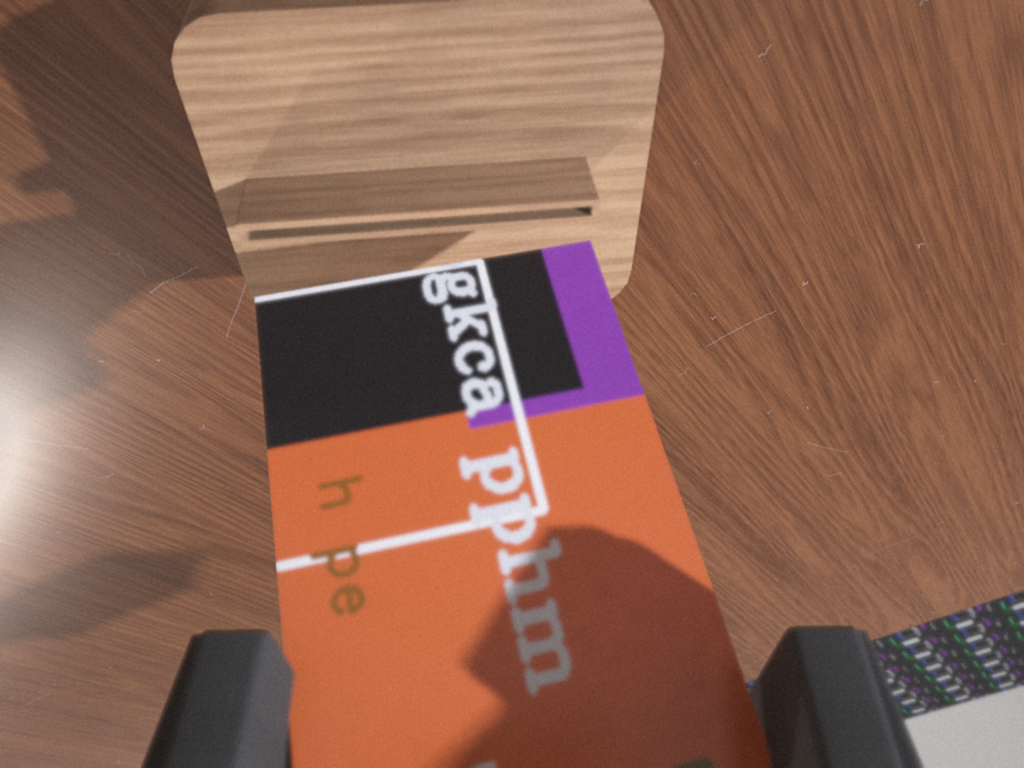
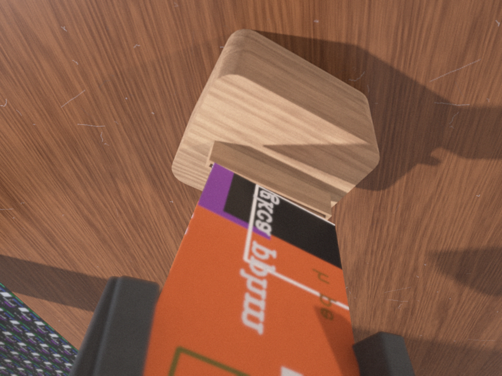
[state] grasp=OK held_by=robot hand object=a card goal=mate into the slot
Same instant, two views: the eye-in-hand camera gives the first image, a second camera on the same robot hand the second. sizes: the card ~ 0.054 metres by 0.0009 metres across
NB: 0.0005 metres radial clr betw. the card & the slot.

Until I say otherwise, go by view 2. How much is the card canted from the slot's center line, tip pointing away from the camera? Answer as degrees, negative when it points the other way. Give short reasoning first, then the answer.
If it were straight, the card would be seen about 46° from end-on
It's seen about 32° from end-on
Its tail end leans 46 - 32 = 14° toward the camera, so its tip points away from the camera
So: 14
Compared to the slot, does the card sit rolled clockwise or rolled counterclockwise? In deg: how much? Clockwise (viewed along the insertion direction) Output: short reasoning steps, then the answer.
Across its tip, its midline runs from [217, 164] to [331, 223]
Matched to the slot, that would run from [217, 163] to [330, 224]
So it's rolled about 1° counterclockwise
So: Counterclockwise, 1°
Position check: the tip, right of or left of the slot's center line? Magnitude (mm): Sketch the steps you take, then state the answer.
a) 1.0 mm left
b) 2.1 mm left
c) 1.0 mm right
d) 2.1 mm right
Tip at [276, 194], slot at [271, 192]
Gap along the axis ≈ 5.4 mm
Pushed straight in, it lands at [276, 185]
Its miss has a component of 5.1 px right
Scale that way ≈ 2.48 px/mm
Offset = 5.1 / 2.48 = 2.1 mm
So: d
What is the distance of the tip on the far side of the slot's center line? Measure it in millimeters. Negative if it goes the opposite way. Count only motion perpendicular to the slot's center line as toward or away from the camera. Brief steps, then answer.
View 2: tip at [276, 194], slot at [271, 192]
View 1: tip at [427, 268], slot at [422, 223]
Let g be the gap along the axis, d the offset away from view 2's camera, and s the offset to the right in view 2
s ≈ 2.1 mm
In view 2 it looks 0.8 mm out along the axis: 0.72 g + 0.7 d - 0.01 s = 0.8
In view 1 it looks 7.1 mm out along the axis: 0.59 g - 0.7 d + 0.39 s = 7.1
Solving: g = 5.4 mm, d = -4.4 mm
So: -4.4
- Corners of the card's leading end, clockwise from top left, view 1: [263, 294], [582, 240], [581, 244], [265, 298]
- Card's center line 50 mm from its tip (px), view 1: [493, 574]
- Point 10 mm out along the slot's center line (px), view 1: [424, 263]
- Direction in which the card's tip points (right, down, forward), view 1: [-0.22, -0.86, 0.46]
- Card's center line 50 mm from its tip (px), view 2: [268, 290]
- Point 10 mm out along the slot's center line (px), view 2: [269, 210]
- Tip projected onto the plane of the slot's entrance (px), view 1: [425, 247]
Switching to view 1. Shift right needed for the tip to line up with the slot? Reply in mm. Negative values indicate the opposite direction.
-0.3
